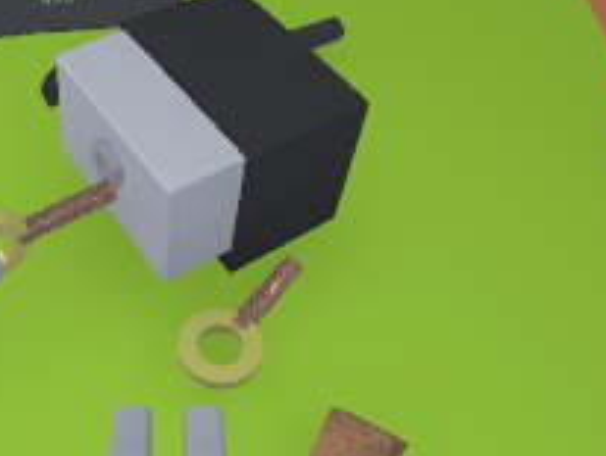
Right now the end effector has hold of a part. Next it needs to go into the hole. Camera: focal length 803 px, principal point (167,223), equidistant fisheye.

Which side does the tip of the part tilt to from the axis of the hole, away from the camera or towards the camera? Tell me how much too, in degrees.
3° towards

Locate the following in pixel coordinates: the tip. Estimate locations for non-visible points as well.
(111,189)

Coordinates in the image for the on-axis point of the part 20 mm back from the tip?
(55,216)

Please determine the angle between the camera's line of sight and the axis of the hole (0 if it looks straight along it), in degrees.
71

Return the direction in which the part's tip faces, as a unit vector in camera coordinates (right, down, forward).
[0.85, -0.43, 0.31]

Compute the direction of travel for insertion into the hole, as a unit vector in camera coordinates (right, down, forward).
[0.84, -0.41, 0.36]

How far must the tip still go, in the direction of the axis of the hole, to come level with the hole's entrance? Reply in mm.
0.3 mm

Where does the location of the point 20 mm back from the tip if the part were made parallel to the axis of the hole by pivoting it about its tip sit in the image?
(55,215)

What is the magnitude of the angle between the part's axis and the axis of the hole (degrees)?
3
